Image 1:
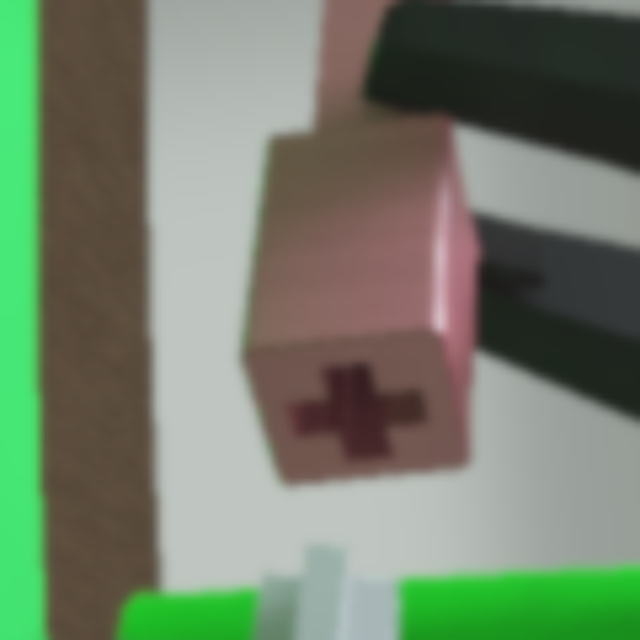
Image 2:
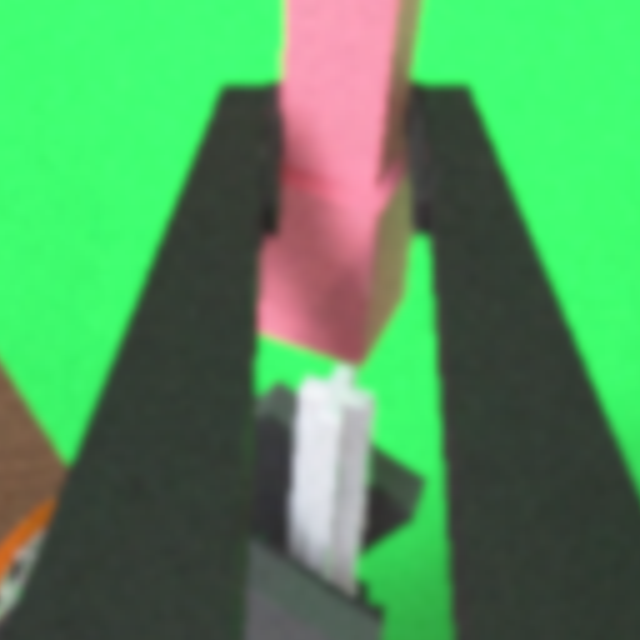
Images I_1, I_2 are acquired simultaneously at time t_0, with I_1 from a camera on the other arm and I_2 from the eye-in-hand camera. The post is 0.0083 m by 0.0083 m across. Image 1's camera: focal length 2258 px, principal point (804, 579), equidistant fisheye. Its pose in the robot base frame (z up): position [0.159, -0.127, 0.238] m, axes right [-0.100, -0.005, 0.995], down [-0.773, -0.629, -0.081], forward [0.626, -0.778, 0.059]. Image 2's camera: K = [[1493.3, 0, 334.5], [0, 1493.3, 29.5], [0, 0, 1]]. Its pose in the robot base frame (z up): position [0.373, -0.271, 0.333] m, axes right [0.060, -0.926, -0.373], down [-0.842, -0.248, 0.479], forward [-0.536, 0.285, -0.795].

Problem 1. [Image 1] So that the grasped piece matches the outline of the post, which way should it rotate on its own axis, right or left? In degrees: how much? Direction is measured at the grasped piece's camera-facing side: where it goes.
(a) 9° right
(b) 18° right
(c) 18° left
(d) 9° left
a

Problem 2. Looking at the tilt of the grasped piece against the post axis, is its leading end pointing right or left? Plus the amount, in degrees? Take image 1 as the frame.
right, 2°

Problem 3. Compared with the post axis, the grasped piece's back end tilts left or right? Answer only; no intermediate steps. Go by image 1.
left

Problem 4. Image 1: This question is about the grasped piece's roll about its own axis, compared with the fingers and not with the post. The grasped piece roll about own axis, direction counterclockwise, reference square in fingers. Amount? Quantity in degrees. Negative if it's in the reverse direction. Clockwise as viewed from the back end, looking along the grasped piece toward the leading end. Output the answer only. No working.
-24

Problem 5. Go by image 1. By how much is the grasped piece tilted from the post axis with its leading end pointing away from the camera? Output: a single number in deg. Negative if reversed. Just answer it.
0

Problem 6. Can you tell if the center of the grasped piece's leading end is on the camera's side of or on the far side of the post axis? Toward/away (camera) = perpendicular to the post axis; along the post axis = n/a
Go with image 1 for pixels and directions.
camera's side

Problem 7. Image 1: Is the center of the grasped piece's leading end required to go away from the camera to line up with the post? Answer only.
yes
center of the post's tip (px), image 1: (331, 582)
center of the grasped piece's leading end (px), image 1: (357, 413)
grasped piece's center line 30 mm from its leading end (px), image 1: (378, 121)
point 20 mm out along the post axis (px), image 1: (357, 354)
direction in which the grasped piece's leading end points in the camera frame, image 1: [0.09, 0.77, -0.63]
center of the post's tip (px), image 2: (338, 390)
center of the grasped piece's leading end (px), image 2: (329, 312)
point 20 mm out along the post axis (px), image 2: (349, 264)
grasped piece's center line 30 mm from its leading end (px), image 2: (347, 89)
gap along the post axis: 12.9 mm
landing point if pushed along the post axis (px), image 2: (323, 391)
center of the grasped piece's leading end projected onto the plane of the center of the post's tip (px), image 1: (340, 565)

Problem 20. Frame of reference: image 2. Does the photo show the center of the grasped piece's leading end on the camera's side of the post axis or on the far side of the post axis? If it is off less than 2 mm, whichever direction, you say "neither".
neither

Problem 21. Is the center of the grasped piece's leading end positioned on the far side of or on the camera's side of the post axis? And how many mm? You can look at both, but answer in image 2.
camera's side, 0.3 mm

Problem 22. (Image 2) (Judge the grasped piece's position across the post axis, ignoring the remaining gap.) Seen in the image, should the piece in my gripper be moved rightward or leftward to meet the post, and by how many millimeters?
Rightward, 1.8 mm

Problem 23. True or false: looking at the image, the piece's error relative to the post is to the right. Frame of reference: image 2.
False
